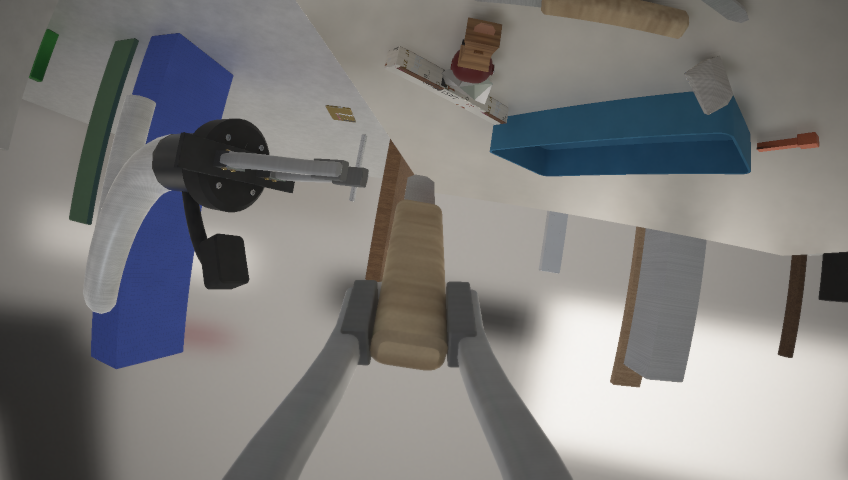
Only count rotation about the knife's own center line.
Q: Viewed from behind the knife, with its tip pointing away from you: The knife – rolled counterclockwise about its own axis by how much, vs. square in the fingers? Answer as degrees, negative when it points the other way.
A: -10
